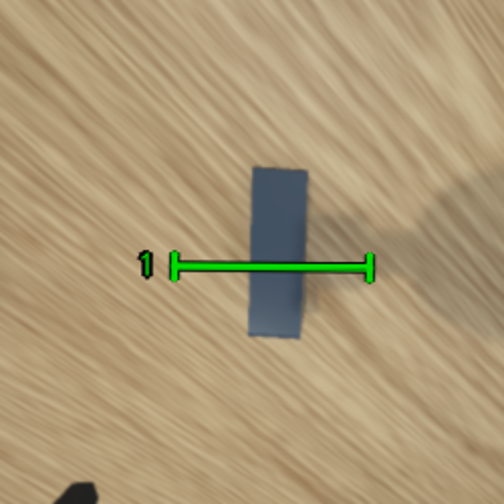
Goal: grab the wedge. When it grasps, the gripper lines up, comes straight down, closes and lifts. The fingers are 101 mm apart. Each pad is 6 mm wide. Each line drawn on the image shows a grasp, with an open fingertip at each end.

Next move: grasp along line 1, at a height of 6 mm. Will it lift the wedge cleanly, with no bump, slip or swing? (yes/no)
yes
